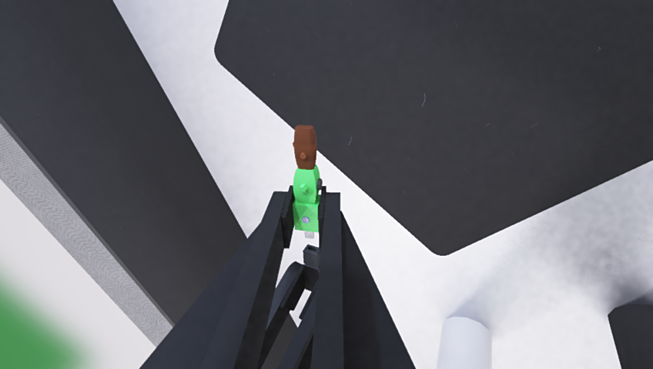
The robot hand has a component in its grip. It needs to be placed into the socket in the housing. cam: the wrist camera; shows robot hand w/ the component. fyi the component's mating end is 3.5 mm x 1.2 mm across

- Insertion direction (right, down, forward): [0.01, 0.86, 0.51]
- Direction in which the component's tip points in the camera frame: [0.01, 0.86, 0.51]
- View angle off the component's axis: 49 degrees
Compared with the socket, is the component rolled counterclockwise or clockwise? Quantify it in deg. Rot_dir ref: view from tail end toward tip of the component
Can't tell exactly from this view: somewhere between 16 degrees clockwise and 22 degrees counterclockwise. A closer look or another angle would help.
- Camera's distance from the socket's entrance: 12.2 cm
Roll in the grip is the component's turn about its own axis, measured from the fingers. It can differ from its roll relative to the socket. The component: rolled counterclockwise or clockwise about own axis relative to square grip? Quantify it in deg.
Hard to tell from this view: probably between 25 degrees clockwise and 12 degrees counterclockwise. A closer look or another angle would help.
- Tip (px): [309, 237]
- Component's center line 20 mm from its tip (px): [307, 193]
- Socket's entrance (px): [312, 248]
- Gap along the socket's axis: 7.3 mm
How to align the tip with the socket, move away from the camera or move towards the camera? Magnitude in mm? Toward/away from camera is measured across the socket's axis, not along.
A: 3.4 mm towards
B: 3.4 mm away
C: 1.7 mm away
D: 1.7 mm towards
C
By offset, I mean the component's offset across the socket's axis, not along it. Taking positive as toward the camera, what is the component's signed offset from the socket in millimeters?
+1.7 mm
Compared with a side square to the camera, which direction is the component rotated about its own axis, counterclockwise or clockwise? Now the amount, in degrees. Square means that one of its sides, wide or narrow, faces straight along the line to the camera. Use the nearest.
Unclear from this view: somewhere between 46 degrees clockwise and 8 degrees clockwise. I'd look again from closer, or from another side.
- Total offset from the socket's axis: 1.9 mm
